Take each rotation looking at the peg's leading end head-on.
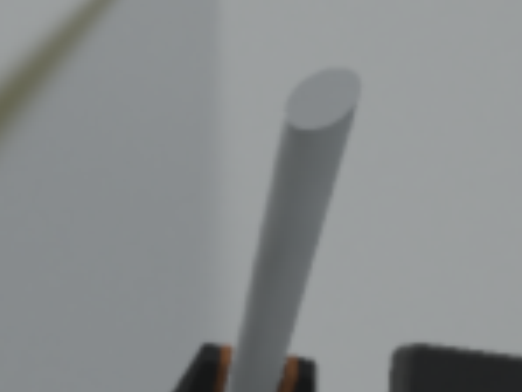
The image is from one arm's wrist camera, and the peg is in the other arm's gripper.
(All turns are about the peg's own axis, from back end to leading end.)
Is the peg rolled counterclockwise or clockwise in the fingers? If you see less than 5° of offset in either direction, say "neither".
Clockwise
